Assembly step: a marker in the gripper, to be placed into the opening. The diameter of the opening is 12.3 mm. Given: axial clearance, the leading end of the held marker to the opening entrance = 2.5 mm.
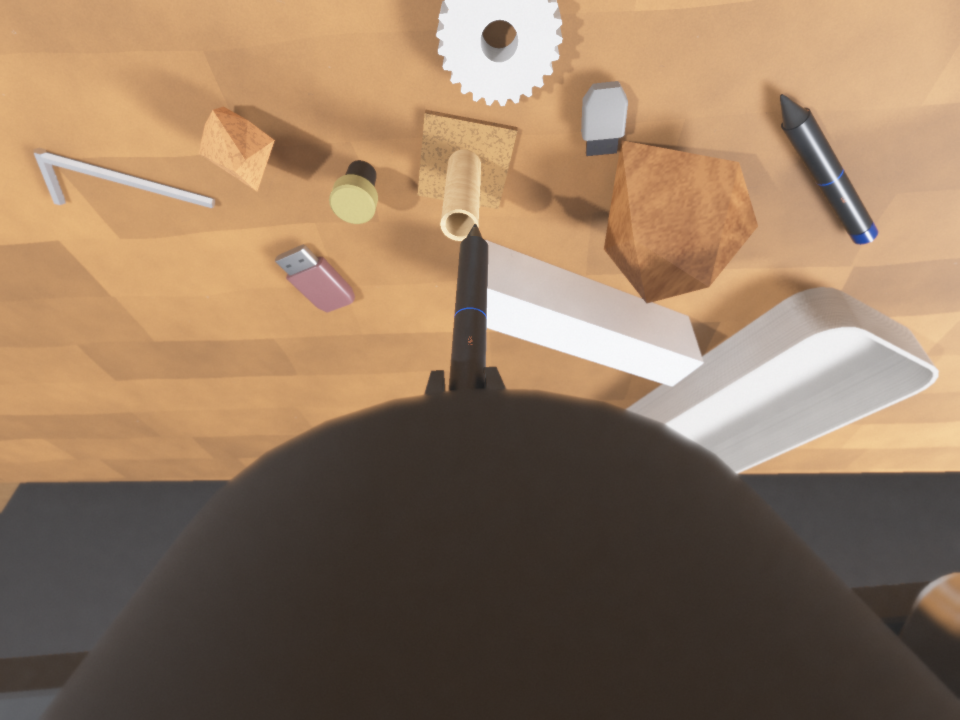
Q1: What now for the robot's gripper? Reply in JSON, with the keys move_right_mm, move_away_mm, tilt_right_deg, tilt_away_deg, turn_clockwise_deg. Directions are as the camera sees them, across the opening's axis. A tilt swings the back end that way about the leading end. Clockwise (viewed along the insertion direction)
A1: {"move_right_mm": -6.6, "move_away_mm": 2.9, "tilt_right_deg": 0, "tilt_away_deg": 0, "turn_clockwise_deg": 0}
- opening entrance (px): [459, 225]
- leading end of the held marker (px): [475, 224]
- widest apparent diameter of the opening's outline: 29 px
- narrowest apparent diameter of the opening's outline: 24 px
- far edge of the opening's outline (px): [458, 237]
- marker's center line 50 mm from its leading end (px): [470, 311]
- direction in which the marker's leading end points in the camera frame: [0.03, -0.79, 0.61]
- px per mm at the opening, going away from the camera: 1.9
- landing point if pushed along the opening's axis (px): [475, 221]
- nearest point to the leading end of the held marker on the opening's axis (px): [459, 229]
